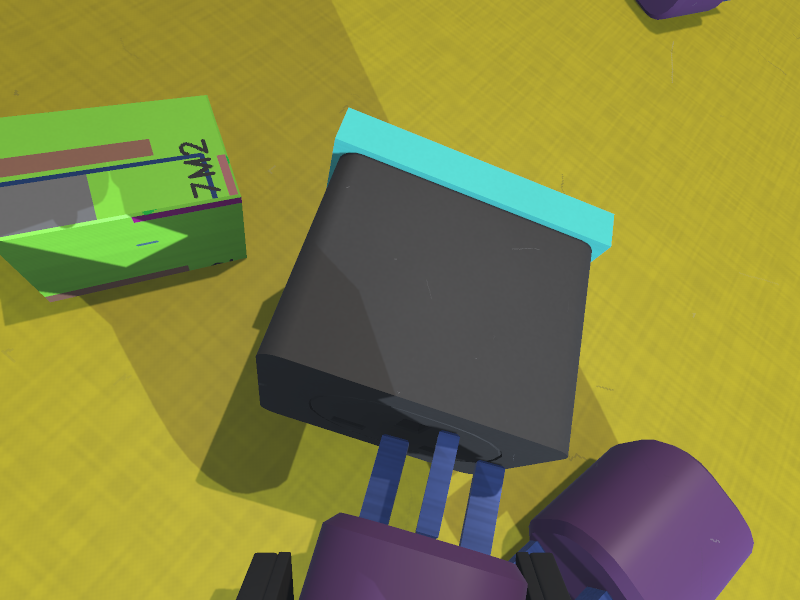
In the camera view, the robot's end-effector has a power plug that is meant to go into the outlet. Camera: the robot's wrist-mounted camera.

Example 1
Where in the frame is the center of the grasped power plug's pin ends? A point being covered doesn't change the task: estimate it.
[445, 443]

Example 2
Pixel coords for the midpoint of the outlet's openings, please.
[402, 431]

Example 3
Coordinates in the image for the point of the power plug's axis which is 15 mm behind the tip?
[428, 517]

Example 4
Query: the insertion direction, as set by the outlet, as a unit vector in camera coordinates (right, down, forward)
[0.26, -0.87, 0.42]

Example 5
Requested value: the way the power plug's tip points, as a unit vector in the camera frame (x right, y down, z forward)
[0.26, -0.87, 0.42]

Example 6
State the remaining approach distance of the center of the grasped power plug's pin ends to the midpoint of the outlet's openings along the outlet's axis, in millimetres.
0 mm

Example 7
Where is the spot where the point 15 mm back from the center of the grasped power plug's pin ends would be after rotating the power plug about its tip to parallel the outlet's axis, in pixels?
[429, 517]

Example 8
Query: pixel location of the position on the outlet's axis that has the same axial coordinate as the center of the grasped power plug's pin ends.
[402, 432]

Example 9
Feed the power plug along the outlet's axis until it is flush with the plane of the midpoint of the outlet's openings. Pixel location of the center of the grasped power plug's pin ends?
[446, 442]

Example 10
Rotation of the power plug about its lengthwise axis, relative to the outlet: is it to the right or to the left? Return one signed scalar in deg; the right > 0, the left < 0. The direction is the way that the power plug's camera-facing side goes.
-15

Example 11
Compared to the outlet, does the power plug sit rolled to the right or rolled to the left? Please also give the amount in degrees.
15 deg left

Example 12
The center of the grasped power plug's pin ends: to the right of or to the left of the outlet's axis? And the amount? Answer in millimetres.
9 mm right

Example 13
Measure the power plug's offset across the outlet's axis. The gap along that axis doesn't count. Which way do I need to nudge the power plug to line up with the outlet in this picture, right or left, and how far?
Left, 9 mm

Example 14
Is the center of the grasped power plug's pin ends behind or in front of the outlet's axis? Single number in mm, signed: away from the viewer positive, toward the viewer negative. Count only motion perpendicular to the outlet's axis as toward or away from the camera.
-1
